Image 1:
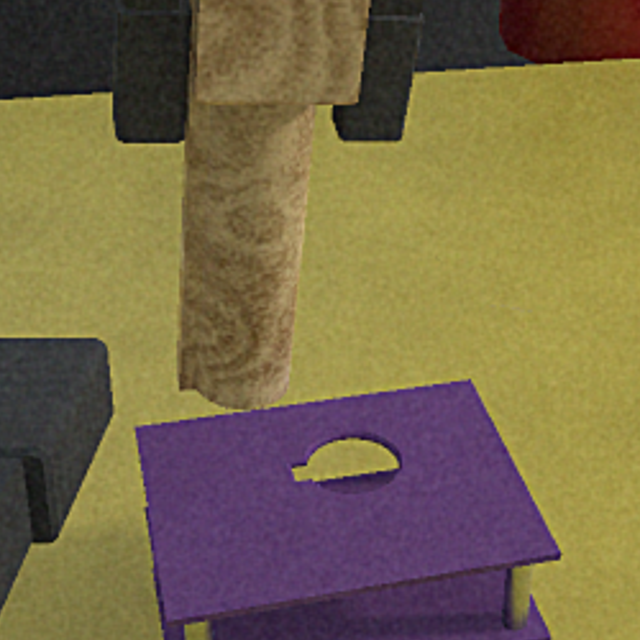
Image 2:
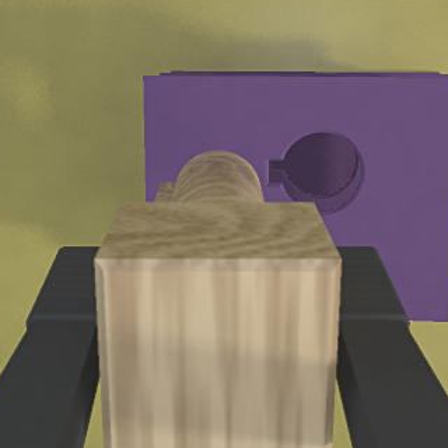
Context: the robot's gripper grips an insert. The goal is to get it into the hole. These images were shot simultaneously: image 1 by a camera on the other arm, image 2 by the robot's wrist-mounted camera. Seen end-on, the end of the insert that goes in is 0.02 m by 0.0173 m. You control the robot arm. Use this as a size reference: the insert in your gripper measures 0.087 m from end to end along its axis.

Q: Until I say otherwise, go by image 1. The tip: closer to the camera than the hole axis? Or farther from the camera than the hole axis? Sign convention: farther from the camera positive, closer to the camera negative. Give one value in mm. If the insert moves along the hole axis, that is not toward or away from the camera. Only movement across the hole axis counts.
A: -5

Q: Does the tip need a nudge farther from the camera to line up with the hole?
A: yes

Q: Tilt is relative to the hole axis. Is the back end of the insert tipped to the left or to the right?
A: right

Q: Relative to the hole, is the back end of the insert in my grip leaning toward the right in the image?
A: Yes

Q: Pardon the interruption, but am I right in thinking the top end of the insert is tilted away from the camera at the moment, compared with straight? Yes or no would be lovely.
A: No

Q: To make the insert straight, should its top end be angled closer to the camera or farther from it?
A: It should be angled farther from the camera.

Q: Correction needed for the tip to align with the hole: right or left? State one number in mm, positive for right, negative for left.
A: 20

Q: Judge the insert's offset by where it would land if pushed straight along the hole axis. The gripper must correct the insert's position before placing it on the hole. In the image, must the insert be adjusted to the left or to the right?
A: To the right
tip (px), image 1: (240, 381)
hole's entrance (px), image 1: (352, 461)
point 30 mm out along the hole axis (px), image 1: (351, 333)
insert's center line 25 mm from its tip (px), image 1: (249, 264)
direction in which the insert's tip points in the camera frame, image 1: [-0.13, 0.79, 0.60]
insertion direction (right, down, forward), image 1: [-0.01, 0.81, 0.59]
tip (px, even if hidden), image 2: (217, 192)
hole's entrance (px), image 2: (320, 172)
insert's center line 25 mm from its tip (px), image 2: (217, 223)
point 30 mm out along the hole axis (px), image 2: (323, 195)
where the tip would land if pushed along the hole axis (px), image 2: (228, 175)
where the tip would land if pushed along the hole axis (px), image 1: (247, 480)
